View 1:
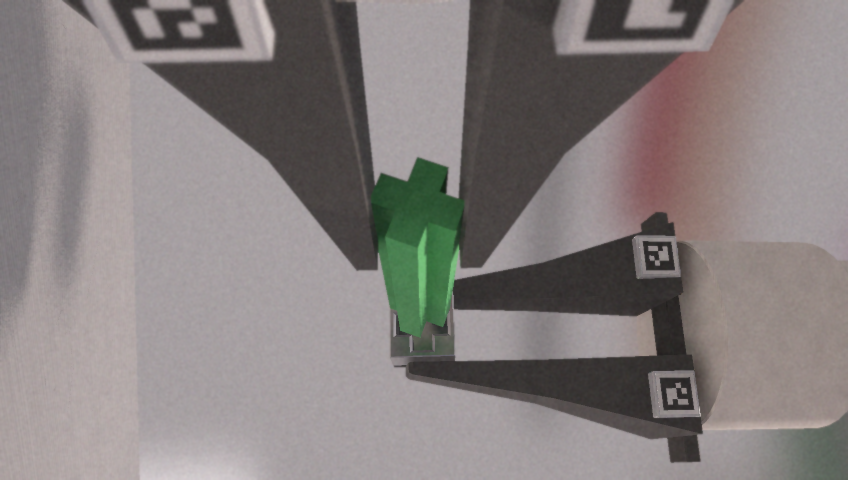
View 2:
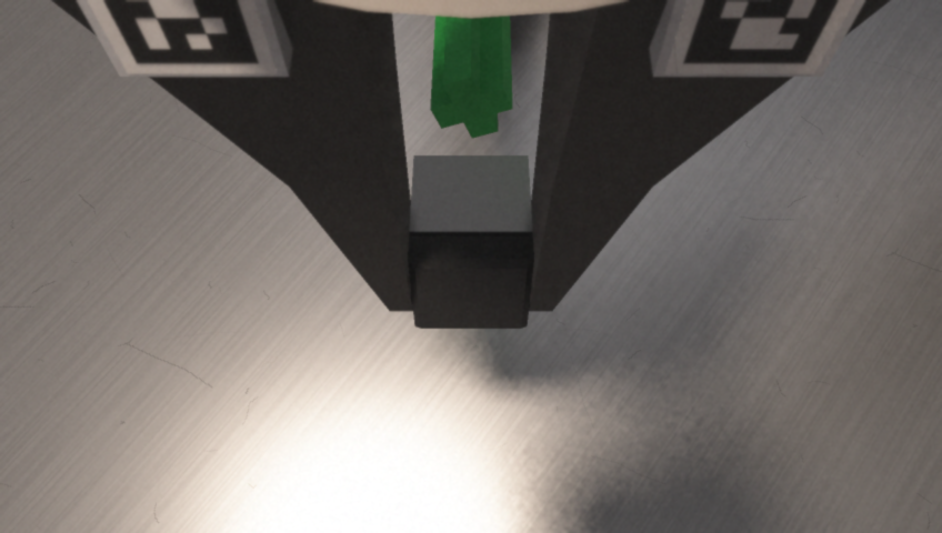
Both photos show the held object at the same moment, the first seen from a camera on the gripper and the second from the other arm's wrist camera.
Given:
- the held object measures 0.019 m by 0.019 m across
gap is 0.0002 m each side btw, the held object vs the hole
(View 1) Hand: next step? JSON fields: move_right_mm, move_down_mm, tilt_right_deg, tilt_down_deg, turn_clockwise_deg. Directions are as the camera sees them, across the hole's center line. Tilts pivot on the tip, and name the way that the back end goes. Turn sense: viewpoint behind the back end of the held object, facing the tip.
{"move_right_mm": 0.0, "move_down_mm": 0.1, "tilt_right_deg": -1, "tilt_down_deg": 1, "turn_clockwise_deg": -21}
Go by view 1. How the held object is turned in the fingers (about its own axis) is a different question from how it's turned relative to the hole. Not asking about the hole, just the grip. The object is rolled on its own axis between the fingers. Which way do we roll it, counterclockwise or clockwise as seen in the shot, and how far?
Counterclockwise, 21°
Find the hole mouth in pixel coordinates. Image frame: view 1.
[421, 324]
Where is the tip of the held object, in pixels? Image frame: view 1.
[419, 307]
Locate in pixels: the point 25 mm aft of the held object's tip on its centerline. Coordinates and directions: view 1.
[419, 289]
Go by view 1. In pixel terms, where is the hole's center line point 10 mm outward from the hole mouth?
[421, 318]
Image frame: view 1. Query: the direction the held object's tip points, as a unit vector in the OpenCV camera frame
[0.00, 0.32, 0.95]
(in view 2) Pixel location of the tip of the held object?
[471, 109]
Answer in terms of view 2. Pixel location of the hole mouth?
[470, 192]
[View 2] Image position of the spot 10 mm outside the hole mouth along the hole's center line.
[470, 160]
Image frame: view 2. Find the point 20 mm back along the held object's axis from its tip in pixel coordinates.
[472, 55]
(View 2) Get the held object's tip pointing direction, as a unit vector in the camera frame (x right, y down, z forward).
[-0.01, 0.82, -0.58]
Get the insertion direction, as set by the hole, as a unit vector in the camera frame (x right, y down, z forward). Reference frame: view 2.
[0.00, 0.80, -0.60]
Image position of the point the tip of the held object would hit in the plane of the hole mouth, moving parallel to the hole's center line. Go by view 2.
[471, 192]
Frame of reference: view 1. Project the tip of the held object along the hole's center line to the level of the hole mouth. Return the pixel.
[421, 323]
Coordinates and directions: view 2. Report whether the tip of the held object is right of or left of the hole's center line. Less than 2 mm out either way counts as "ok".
ok
